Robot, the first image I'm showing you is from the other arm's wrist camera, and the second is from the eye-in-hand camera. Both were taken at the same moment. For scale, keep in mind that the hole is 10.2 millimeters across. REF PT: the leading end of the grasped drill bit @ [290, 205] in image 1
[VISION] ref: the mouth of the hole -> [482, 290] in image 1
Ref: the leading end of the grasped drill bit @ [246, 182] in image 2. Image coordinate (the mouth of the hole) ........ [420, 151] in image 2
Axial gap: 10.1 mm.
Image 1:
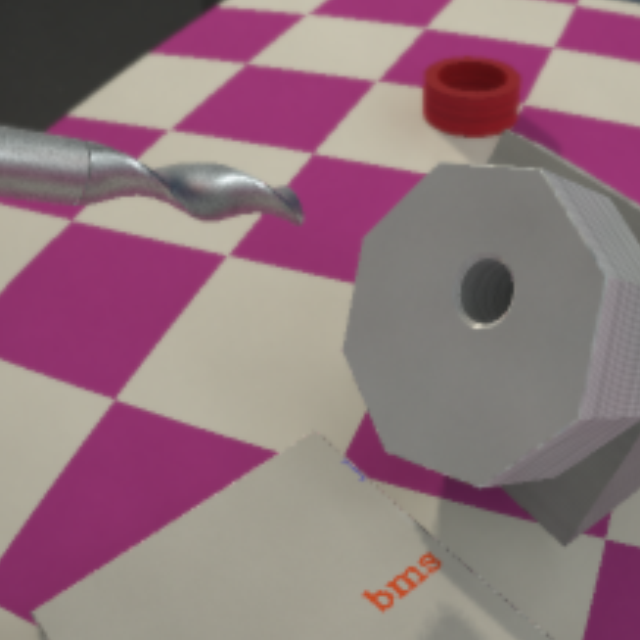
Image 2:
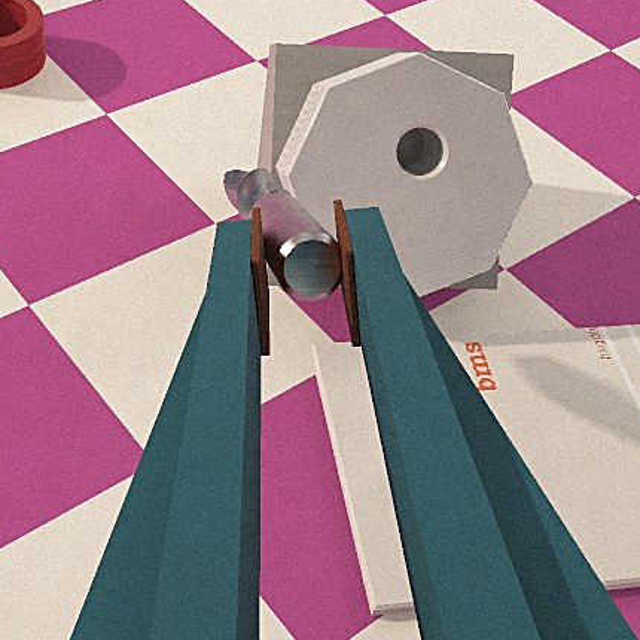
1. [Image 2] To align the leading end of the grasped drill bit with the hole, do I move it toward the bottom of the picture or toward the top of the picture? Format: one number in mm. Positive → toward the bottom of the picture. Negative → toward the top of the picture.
-5

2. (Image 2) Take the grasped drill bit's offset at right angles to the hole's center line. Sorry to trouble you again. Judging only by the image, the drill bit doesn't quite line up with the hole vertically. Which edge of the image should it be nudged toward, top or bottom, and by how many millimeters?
Top, 5 mm

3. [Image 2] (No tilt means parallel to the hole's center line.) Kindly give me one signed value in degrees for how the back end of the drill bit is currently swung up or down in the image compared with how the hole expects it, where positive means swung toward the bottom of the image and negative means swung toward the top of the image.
+3°

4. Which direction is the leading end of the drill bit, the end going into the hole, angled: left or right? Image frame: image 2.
left

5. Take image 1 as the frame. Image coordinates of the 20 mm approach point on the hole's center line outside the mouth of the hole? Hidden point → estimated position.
[394, 274]

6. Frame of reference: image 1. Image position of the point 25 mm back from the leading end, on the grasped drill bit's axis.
[169, 186]

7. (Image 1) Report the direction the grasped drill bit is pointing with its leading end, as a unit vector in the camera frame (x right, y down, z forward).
[0.61, 0.04, 0.79]

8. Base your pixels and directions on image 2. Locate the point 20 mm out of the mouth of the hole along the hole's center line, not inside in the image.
[445, 160]

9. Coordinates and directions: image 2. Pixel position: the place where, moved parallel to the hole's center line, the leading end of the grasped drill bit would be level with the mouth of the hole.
[242, 177]

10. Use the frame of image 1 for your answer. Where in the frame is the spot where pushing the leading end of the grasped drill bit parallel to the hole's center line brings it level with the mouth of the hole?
[332, 215]

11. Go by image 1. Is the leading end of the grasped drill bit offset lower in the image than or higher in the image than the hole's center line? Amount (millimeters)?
higher, 7 mm

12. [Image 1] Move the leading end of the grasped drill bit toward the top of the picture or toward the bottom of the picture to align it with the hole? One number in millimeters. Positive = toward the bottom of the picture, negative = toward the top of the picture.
+7
